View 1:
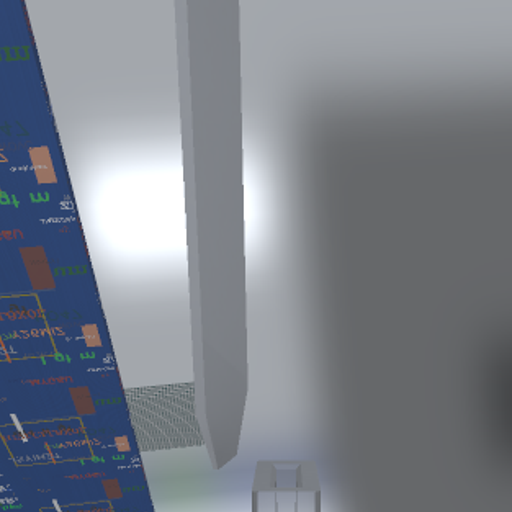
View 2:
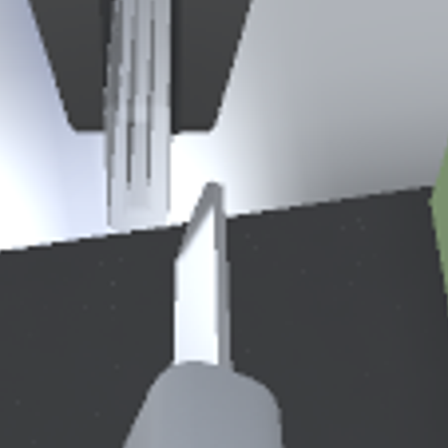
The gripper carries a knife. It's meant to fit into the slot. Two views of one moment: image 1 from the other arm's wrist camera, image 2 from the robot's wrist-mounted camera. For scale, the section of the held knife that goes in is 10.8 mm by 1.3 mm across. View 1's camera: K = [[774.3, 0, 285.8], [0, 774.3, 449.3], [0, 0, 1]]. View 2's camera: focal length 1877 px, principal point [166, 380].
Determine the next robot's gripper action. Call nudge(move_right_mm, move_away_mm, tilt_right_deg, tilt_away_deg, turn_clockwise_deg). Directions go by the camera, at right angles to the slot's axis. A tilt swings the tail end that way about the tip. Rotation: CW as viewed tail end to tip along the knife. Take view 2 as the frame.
nudge(-7.7, -4.0, 0, 13, -24)

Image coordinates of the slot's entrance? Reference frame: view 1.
[286, 474]

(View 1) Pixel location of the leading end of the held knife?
[225, 461]

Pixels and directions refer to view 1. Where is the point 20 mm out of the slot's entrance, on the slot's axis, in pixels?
[286, 302]

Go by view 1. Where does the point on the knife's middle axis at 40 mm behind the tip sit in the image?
[212, 107]

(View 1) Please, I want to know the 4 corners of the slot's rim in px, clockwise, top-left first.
[276, 464], [295, 464], [297, 486], [275, 486]

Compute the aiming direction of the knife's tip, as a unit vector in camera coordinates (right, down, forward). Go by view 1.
[0.00, 0.92, 0.39]

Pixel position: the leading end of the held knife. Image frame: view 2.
[200, 202]

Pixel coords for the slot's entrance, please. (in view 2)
[137, 168]

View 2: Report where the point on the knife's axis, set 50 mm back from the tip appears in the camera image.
[200, 364]

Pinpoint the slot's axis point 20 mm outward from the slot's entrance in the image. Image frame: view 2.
[132, 258]

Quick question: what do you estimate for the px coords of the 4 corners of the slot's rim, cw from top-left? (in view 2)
[126, 124], [146, 124], [148, 211], [128, 211]

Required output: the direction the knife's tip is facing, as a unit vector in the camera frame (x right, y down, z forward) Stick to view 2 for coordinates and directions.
[0.02, -0.40, 0.92]

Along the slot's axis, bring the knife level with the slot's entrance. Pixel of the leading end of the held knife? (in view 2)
[200, 199]

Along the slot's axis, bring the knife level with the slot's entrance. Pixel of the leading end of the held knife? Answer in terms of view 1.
[225, 467]
